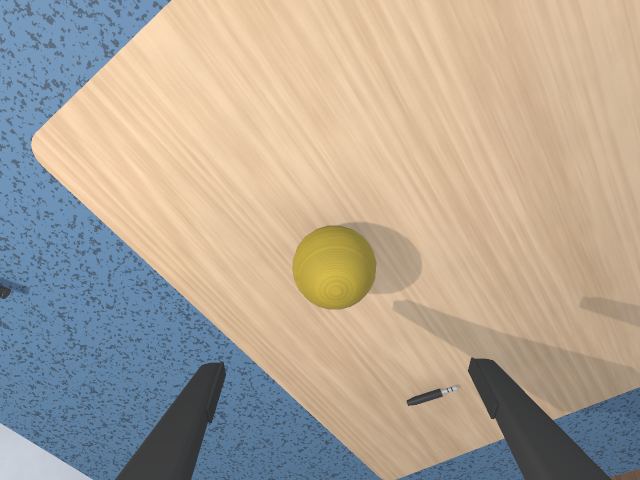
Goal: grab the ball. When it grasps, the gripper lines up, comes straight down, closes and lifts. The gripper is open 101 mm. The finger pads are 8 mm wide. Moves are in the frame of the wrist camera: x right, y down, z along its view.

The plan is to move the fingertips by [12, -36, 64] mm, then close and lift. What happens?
It's held firmly, and lifts cleanly.

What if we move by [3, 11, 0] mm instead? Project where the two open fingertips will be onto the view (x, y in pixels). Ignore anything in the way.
[232, 395] and [476, 391]

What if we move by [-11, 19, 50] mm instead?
[230, 368] and [410, 365]
